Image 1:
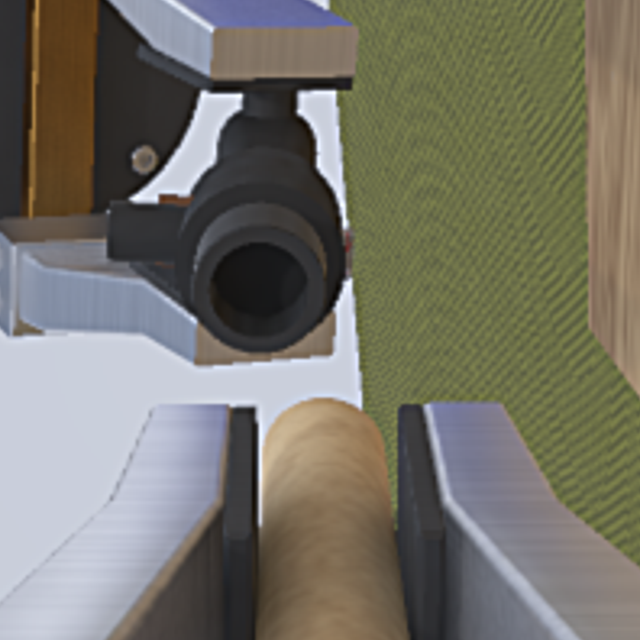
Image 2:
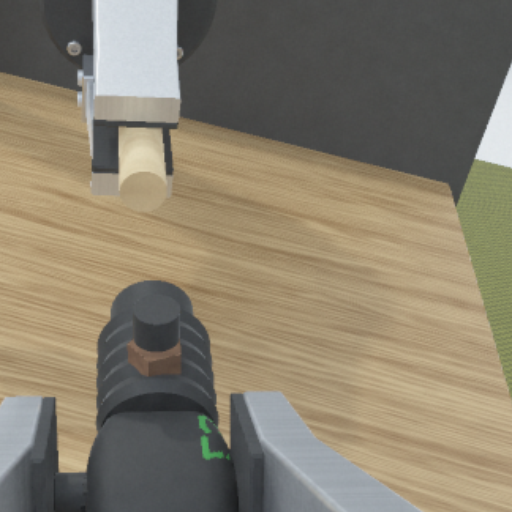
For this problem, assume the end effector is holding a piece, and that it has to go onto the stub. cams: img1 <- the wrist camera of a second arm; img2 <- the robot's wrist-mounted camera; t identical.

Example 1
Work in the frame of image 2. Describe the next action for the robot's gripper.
Shift the piece 6.9 mm away from the camera. Then push it straight on.
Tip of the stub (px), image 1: [323, 455]
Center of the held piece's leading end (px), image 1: [259, 290]
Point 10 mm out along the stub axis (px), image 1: [321, 419]
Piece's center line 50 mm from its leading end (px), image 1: [264, 192]
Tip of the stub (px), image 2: [143, 192]
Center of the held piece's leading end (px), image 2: [151, 311]
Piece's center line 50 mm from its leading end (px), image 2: [161, 507]
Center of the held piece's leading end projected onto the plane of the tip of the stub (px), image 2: [143, 167]
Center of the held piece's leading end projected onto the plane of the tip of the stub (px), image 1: [251, 452]
